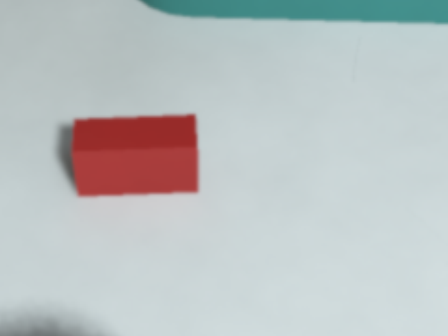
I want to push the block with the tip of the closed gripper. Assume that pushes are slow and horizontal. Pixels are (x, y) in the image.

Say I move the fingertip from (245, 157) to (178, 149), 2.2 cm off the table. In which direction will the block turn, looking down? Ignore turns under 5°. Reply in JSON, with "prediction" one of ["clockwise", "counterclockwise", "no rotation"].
{"prediction": "no rotation"}
